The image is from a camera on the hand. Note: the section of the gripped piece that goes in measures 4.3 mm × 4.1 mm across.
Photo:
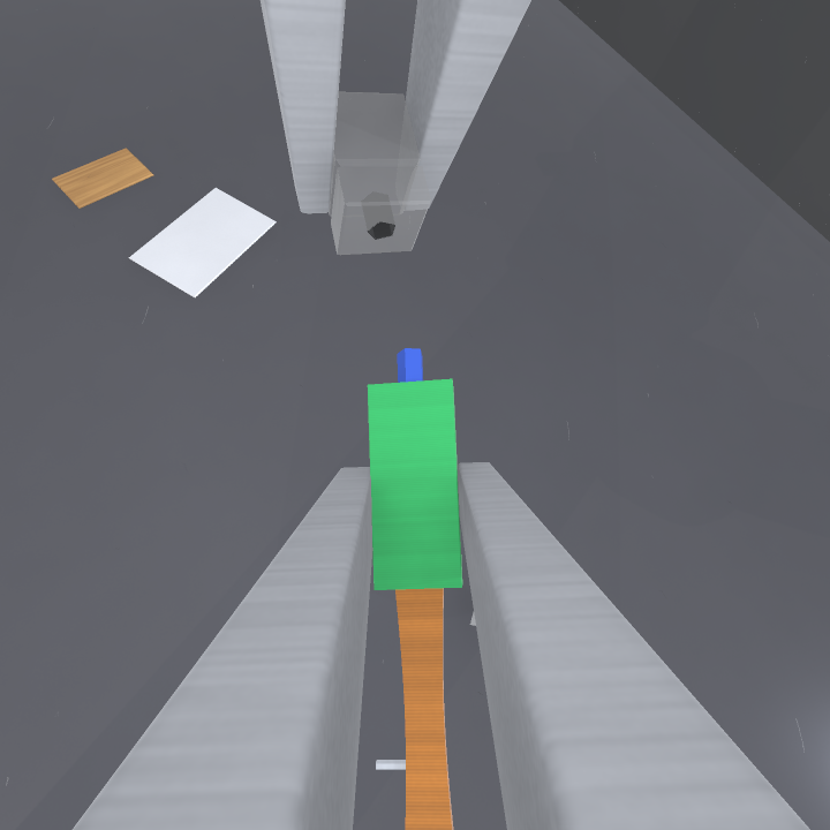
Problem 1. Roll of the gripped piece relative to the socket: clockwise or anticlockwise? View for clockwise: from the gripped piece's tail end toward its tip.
anticlockwise
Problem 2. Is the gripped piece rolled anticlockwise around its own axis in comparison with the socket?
yes
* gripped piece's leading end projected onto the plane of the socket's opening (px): x=382, y=231
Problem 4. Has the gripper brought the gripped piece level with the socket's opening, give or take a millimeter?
no
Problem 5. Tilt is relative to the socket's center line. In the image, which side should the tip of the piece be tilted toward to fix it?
Left
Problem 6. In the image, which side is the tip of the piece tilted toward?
Right
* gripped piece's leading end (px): x=410, y=352
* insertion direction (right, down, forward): [-0.21, -0.95, 0.23]
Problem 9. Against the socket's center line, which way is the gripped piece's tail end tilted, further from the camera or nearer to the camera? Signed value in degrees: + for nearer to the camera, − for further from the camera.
1
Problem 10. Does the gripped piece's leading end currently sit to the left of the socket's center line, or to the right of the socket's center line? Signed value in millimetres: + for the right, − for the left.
0
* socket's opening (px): x=382, y=230
